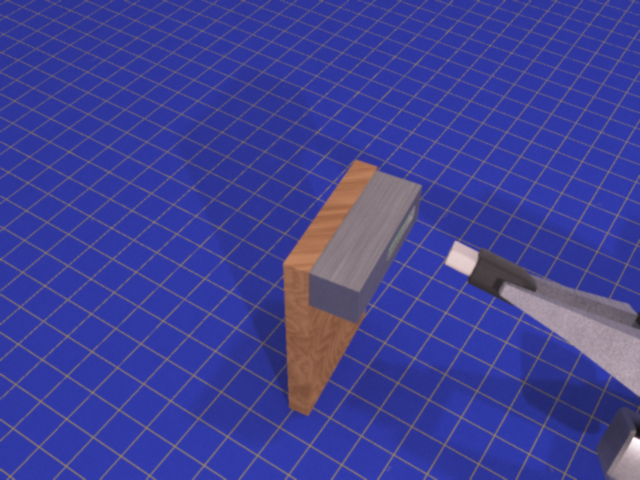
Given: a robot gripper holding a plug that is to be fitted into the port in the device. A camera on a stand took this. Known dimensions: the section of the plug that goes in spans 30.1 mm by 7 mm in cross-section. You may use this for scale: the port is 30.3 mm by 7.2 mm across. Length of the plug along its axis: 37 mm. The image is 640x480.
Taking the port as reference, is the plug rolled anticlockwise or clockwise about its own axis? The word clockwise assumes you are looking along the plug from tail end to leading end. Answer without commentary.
clockwise

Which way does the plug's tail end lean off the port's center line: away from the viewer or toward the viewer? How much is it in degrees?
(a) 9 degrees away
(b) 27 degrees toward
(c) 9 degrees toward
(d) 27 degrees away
a

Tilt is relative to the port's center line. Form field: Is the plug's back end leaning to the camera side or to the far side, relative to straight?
The back end leans 9° to the far side.

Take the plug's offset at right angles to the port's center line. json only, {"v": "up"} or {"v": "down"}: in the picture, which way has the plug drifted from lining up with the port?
{"v": "down"}

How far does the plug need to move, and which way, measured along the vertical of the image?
0.9 mm toward the top

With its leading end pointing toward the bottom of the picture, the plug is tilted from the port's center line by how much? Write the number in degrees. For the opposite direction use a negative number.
-7

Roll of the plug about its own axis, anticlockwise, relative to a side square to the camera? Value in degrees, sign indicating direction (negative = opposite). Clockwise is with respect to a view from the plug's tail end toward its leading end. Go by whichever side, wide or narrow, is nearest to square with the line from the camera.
9

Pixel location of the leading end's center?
(449, 251)

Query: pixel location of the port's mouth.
(401, 232)

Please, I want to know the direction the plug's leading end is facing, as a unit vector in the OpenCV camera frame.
[-0.88, -0.45, 0.14]

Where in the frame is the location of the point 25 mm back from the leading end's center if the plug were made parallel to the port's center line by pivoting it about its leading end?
(507, 272)

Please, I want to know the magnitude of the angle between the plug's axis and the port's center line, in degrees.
12 degrees
